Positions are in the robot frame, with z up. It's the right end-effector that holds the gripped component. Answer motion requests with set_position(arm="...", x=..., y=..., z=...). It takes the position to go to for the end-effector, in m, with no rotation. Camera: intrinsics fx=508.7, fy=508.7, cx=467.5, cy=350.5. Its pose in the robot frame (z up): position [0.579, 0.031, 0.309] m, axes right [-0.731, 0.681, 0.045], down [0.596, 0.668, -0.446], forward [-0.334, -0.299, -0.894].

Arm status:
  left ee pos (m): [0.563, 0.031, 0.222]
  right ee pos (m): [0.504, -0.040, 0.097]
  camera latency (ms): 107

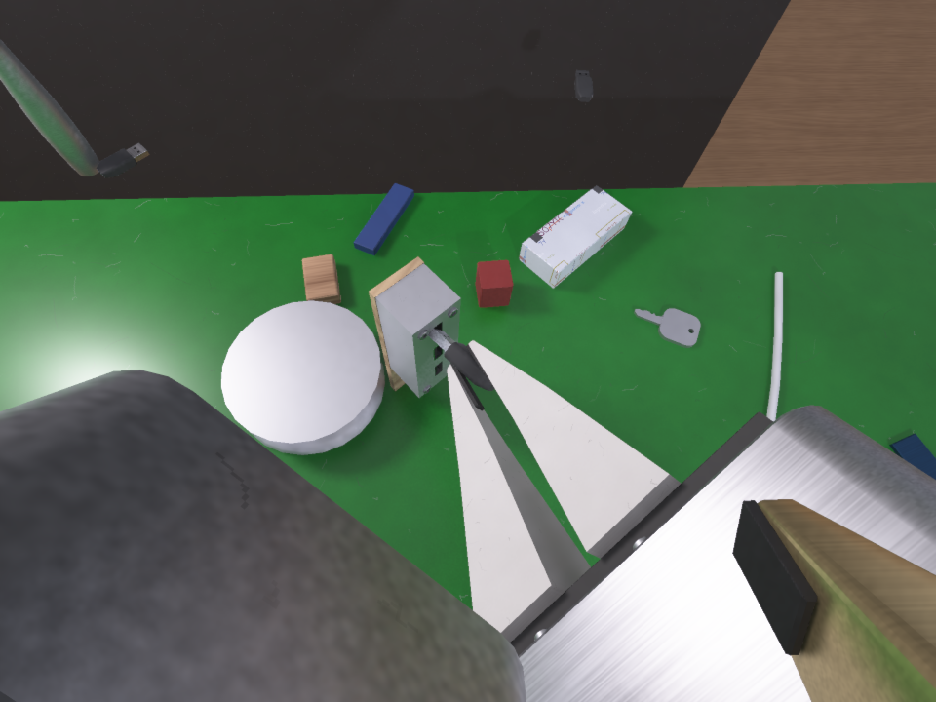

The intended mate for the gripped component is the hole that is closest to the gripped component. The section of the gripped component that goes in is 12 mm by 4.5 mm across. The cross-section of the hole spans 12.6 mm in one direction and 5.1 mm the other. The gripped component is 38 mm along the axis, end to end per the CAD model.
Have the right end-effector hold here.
set_position(arm="right", x=0.504, y=-0.040, z=0.097)
